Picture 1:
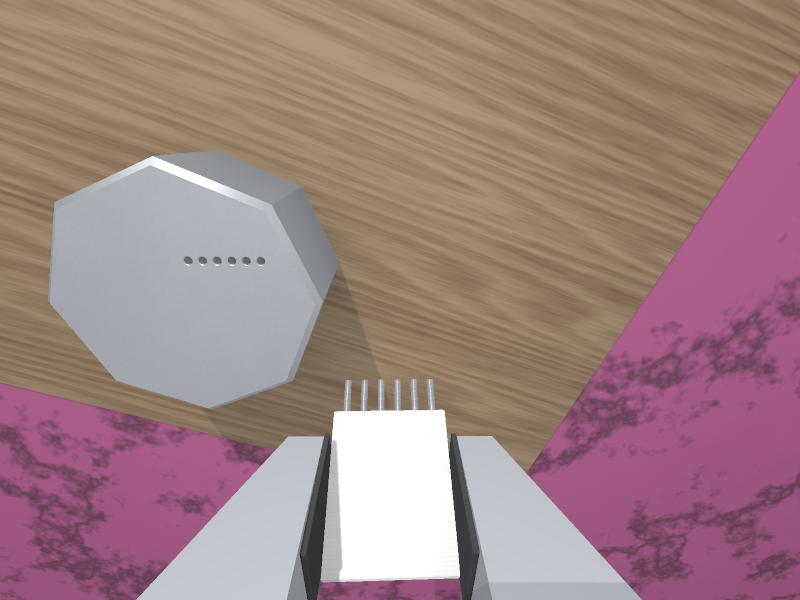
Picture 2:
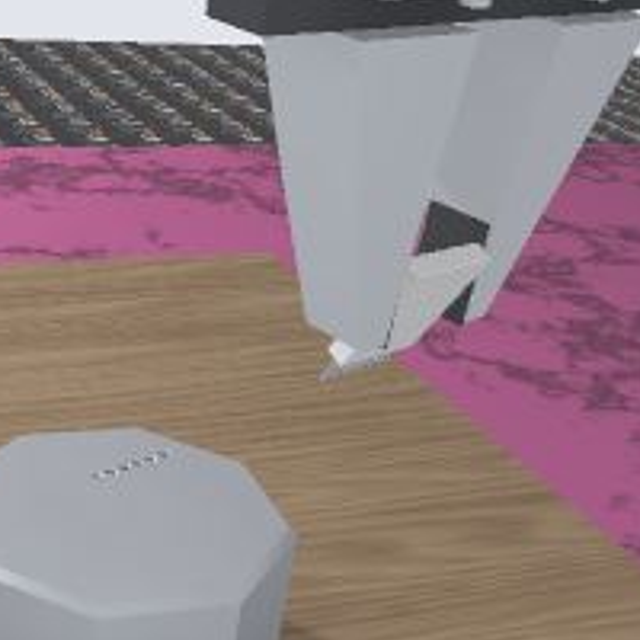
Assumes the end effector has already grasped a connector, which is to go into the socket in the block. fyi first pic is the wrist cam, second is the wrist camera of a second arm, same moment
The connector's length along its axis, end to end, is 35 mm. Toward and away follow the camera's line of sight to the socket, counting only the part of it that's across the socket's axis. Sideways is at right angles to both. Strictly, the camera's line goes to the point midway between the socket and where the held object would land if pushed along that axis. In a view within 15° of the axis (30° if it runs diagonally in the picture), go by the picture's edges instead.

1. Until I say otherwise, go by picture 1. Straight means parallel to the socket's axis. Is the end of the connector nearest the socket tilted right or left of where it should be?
left

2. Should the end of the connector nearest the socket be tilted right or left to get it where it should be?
right

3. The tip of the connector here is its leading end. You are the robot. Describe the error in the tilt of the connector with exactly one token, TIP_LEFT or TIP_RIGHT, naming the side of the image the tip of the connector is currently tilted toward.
TIP_LEFT

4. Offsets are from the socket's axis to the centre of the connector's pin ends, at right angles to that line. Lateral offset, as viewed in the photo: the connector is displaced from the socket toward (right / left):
Right

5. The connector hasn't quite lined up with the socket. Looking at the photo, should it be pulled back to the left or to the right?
It should be pulled back to the left.

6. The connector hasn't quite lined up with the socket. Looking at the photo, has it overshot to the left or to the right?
It has overshot to the right.

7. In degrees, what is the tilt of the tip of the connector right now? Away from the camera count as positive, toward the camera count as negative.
-27°

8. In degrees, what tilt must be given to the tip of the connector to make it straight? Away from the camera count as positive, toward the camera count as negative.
+27°
